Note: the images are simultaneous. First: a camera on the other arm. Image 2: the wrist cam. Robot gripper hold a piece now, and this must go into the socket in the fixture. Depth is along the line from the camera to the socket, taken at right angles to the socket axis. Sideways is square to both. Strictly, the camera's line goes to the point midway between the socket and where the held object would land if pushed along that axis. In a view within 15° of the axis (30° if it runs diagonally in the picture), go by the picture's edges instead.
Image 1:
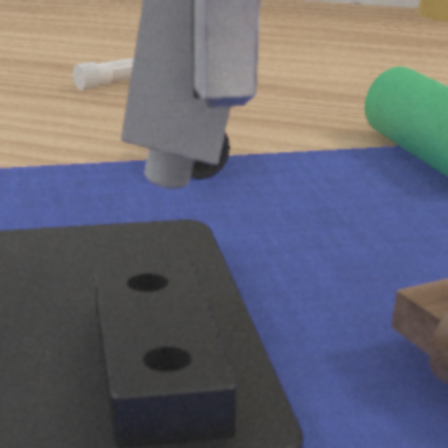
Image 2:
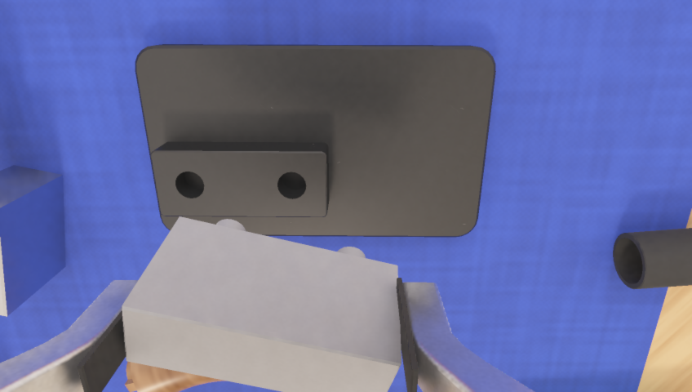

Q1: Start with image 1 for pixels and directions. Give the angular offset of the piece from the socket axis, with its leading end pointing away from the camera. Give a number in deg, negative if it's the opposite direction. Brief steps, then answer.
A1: If it were straight, the piece would be seen about 73° from end-on
It's seen about 72° from end-on
Its back end leans 73 - 72 = 1° nearer to the camera, so its leading end points further from the camera
Answer: 1
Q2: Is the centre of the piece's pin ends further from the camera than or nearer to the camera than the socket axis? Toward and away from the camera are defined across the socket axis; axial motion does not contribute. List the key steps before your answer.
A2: Image 1: leading end at (175, 153), socket at (156, 317)
Image 2: leading end at (291, 243), socket at (240, 185)
Let g be the gap along the axis, d the offset away from image 1's camera, and s the offset to the right in image 1
s ≈ 4.3 mm
In image 1 it looks 31.1 mm out along the axis: 0.88 g + 0.47 d - 0.01 s = 31.1
In image 2 it looks 18.8 mm across the axis (right is positive): 0.87 d + 0.49 s = 18.8
Solving: g = 25.1 mm, d = 19.2 mm
Answer: Further
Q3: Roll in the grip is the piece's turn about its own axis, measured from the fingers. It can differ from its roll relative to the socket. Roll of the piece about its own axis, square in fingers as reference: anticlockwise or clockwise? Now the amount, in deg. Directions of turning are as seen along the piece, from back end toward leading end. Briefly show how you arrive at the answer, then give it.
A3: Across its leading end, its midline runs from (155, 148) to (194, 158)
Square in the fingers, that would run from (155, 150) to (194, 156)
So it's rolled about 14° clockwise
Answer: Clockwise, 14°
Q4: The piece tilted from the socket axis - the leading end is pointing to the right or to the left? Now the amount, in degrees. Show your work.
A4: Leading end at (175, 153)
10 mm back along its center line: (186, 100)
If it were straight, that would be at (174, 98)
The difference has a component of 11.5 px to the right
At about 5.4 px/mm, that's 11.5 / 5.4 = 2.1 mm
Its back end leans asin(2.1 / 10) = 12° that way, so its leading end points to the left
Answer: Left, 12°
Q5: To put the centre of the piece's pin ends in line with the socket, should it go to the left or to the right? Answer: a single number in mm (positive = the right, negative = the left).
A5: -4.3
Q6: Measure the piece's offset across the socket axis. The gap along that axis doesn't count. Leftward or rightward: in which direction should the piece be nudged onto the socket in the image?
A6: Leftward
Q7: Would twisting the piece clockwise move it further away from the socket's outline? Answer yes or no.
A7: Yes
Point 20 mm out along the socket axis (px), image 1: (153, 216)
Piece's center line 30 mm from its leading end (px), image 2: (265, 340)
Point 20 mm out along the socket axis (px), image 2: (222, 211)
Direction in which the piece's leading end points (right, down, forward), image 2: [0.06, -0.55, 0.83]
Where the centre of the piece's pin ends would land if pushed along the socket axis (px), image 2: (302, 205)
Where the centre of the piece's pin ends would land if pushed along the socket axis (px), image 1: (176, 274)
